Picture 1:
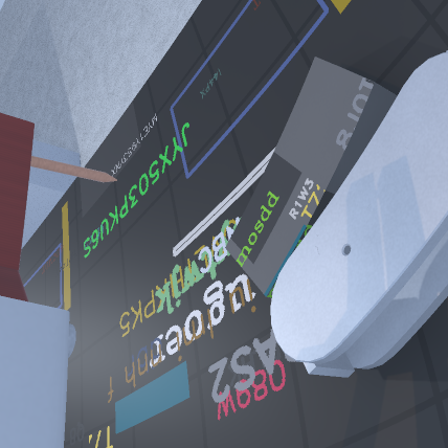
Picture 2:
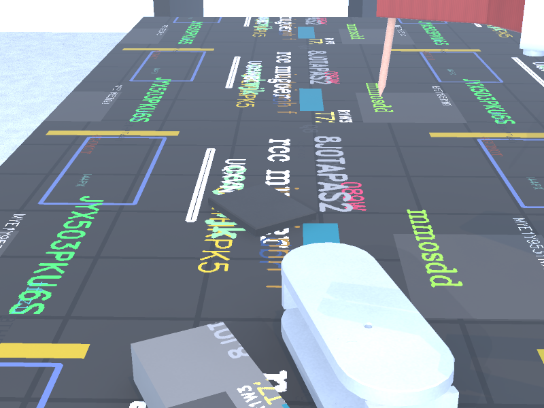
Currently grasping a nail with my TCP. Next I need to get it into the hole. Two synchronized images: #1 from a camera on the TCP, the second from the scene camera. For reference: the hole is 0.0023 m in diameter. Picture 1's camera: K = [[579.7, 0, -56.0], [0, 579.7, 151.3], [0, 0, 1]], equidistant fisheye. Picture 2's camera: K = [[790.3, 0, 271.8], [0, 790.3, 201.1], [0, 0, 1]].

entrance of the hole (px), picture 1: [346, 249]
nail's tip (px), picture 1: [117, 180]
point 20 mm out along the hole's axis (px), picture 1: [294, 233]
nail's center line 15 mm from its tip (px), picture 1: [46, 164]
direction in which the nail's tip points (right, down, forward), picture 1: [0.95, 0.21, 0.23]
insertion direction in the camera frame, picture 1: [0.95, 0.27, 0.15]
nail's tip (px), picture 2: [380, 96]
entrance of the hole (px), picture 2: [368, 325]
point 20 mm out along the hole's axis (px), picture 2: [371, 264]
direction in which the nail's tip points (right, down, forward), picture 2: [-0.10, 0.92, 0.38]
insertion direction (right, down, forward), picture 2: [0.00, 0.92, 0.40]
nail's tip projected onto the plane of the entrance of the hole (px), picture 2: [367, 325]
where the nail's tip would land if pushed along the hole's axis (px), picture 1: [345, 249]

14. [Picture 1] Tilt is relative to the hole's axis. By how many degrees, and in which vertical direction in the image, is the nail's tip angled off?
3.3° up

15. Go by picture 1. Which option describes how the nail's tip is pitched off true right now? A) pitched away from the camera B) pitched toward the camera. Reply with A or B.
A

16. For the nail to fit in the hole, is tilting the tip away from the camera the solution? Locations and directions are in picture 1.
No
